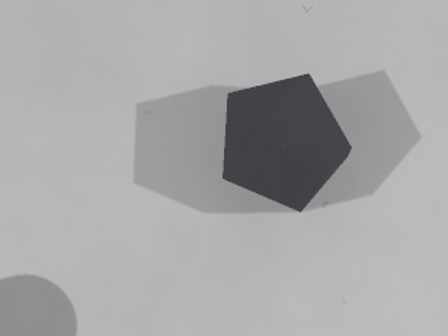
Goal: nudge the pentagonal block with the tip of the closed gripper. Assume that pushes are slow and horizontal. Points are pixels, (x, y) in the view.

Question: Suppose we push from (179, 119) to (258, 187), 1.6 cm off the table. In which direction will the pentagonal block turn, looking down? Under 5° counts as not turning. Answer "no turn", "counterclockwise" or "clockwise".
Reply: counterclockwise
